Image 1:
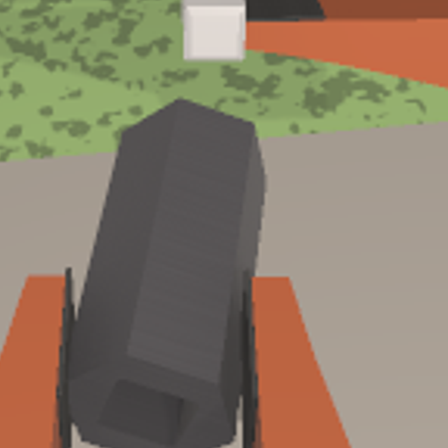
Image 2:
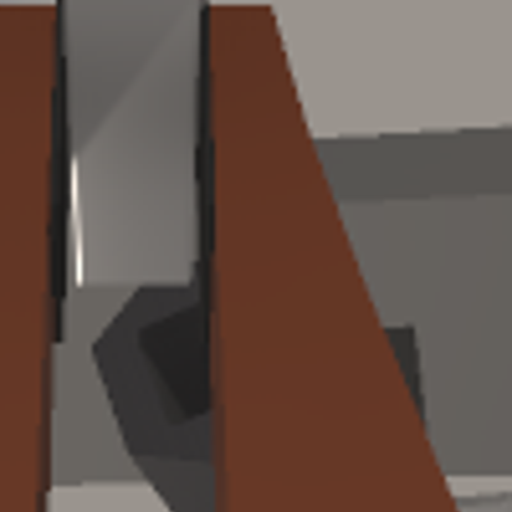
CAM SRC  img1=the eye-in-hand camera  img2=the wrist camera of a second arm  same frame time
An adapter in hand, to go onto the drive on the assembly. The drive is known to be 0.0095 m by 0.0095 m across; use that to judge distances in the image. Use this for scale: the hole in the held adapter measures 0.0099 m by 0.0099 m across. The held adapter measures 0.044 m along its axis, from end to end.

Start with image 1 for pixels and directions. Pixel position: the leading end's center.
[195, 154]
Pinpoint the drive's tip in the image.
[215, 36]
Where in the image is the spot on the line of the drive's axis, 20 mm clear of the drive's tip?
[220, 95]
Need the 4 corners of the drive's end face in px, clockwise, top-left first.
[189, 13], [241, 13], [239, 59], [189, 59]
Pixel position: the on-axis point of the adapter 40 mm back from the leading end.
[152, 385]
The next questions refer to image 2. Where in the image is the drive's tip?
[132, 240]
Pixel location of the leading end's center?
[200, 357]
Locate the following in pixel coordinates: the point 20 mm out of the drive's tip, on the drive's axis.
[132, 361]
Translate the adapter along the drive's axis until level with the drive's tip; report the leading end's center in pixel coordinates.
[207, 203]
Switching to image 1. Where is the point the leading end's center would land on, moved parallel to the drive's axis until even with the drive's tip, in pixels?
[191, 73]
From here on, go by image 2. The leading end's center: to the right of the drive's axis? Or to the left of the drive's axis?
Right
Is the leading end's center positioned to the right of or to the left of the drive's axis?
Right
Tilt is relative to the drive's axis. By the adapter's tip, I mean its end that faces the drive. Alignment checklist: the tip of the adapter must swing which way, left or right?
right
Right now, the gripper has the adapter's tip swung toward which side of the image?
Left
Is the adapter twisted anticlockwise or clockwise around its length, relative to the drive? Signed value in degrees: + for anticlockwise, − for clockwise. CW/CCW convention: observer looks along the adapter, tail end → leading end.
-18.8
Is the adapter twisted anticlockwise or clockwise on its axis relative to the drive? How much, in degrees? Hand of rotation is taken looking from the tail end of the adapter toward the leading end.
Clockwise, 18.8 degrees
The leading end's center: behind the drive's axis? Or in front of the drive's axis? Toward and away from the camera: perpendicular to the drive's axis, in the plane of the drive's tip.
Behind
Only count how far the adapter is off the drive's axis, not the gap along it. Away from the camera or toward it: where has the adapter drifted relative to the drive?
Away from it
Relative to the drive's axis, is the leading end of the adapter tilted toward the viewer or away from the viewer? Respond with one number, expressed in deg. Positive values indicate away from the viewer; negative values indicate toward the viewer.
-8.9
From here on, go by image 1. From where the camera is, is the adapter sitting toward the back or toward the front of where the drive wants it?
back
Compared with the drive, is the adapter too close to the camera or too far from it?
Too far
